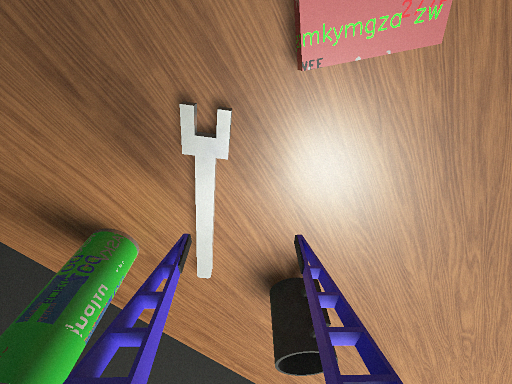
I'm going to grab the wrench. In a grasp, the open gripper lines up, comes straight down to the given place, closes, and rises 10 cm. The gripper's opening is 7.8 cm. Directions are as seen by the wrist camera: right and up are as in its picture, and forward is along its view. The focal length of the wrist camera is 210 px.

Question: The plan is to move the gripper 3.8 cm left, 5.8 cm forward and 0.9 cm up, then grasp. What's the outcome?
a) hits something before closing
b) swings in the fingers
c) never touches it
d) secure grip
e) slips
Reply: d

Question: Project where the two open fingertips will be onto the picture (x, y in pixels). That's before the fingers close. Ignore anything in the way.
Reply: (171, 216) and (247, 217)
